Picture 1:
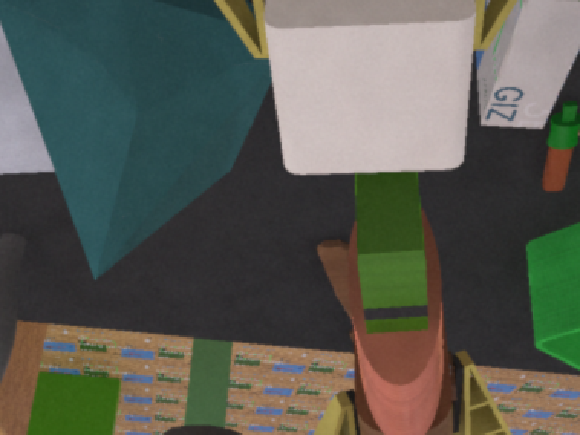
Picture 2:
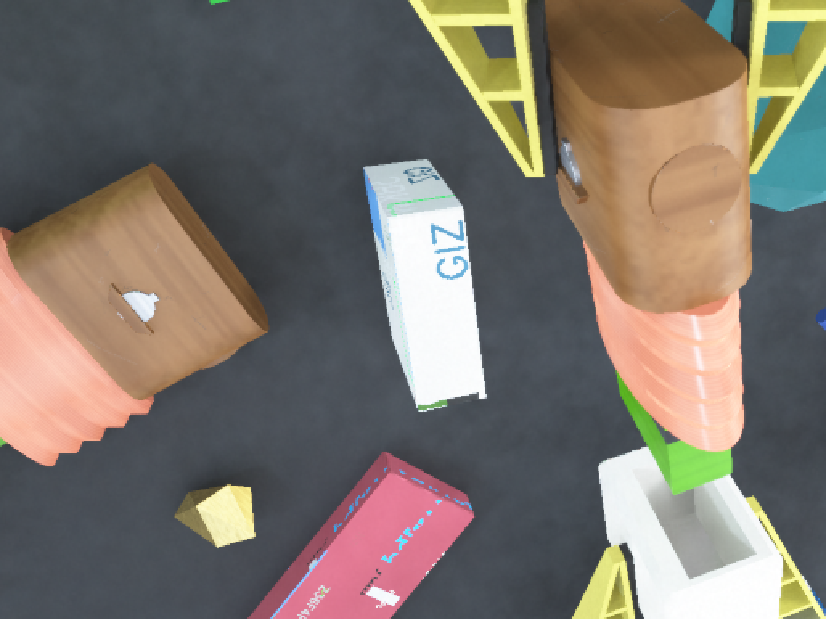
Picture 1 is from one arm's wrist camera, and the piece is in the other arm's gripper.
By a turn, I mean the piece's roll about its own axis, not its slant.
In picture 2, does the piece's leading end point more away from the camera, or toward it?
away
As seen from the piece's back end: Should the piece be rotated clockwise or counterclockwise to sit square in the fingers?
clockwise
